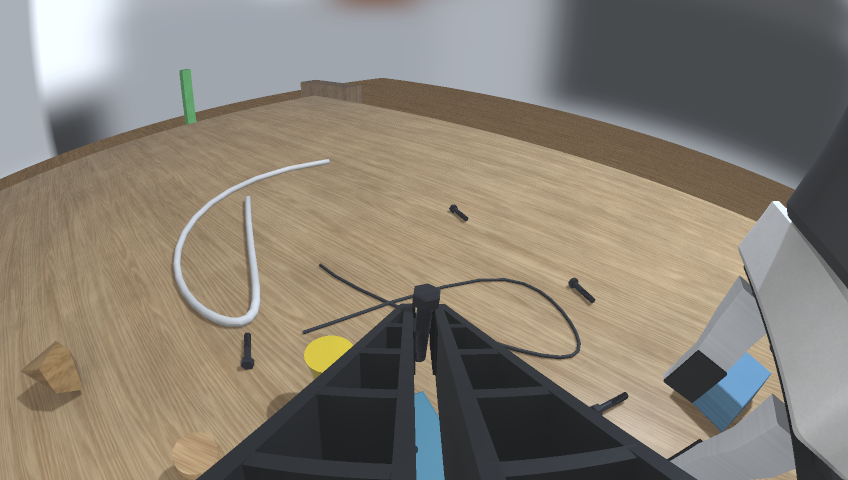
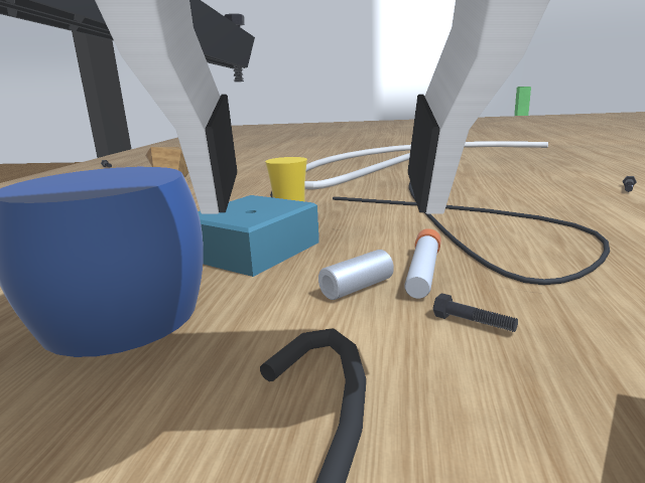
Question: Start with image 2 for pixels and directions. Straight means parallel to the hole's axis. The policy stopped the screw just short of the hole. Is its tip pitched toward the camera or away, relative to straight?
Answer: Its tip is pitched away from the camera.

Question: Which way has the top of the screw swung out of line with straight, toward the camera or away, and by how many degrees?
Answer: Toward the camera, 3°

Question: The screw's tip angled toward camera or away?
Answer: away

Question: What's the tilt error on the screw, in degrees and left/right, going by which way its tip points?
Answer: 2° left
